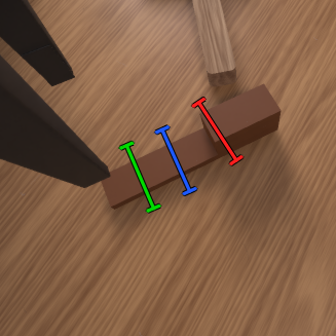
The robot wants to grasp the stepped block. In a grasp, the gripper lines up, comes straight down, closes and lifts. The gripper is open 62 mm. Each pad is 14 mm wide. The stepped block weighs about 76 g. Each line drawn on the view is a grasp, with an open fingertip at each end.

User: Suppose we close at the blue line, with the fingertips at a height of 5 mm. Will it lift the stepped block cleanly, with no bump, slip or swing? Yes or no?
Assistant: Yes
